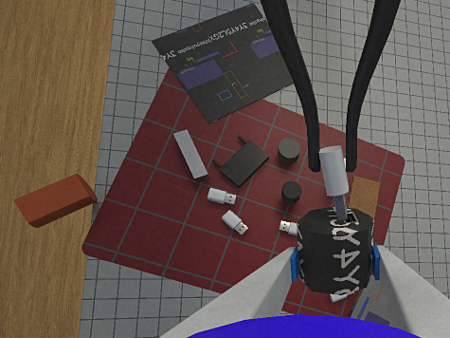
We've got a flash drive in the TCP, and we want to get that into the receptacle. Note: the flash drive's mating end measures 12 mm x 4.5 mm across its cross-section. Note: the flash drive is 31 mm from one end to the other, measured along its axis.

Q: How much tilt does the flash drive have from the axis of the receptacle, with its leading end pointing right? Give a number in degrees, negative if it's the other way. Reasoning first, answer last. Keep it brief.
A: Leading end at (342, 215)
30 mm back along its center line: (330, 152)
If it were straight, that would be at (342, 150)
The difference has a component of 11.8 px left
At about 2.28 px/mm, that's 11.8 / 2.28 = 5.2 mm
Its tail end leans asin(5.2 / 30) = 10° that way, so its leading end points right
So: 10

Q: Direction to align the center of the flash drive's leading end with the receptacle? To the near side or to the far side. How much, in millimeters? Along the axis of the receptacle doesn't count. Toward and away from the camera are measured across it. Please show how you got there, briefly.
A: Leading end at (342, 215), receptacle at (349, 217)
Gap along the axis ≈ 0.6 mm
Pushed straight in, it lands at (342, 216)
Its miss has a component of 0.8 px to the far side
Scale that way ≈ 0.68 px/mm
Offset = 0.8 / 0.68 = 1.2 mm
So: 1.2 mm to the near side

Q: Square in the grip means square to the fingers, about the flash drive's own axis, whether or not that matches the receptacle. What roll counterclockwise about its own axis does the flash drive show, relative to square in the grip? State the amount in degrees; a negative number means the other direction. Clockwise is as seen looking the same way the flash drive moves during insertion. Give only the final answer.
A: 0

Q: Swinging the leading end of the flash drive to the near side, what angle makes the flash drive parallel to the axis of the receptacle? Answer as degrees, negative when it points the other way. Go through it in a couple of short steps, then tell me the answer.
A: If it were straight, the flash drive would be seen about 72° from end-on
It's seen about 71° from end-on
Its tail end leans 72 - 71 = 1° to the near side, so its leading end points to the far side
So: 1
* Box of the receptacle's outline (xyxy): [342, 213, 356, 222]
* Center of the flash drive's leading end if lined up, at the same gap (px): (349, 216)
